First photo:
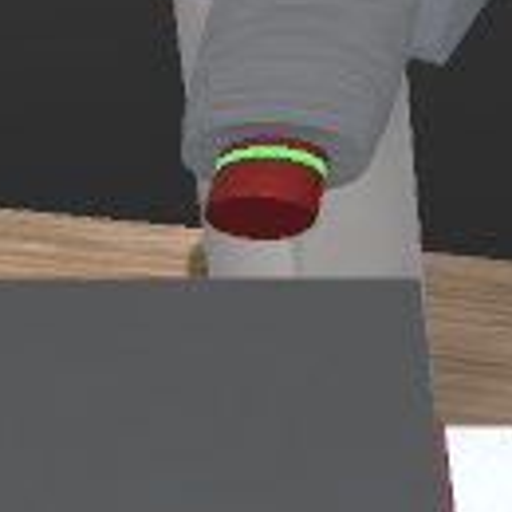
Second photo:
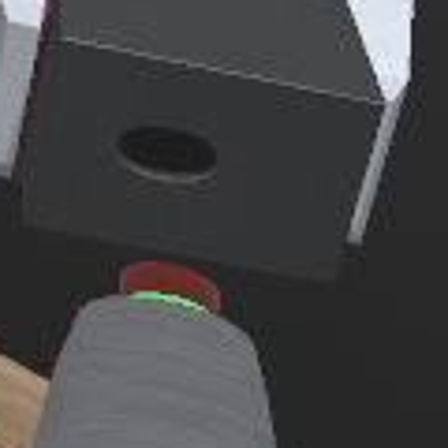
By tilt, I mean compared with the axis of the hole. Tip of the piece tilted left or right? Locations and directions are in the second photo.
Right
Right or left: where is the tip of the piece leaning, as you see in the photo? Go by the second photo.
right
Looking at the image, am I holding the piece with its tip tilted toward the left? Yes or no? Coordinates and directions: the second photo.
No
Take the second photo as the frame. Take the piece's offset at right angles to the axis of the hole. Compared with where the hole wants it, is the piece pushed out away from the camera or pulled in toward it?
Pulled in
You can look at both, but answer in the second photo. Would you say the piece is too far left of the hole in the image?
Yes
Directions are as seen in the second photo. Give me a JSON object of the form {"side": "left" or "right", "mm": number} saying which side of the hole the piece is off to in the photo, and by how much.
{"side": "left", "mm": 1.5}
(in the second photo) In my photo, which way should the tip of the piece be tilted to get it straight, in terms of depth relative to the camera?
Toward the camera
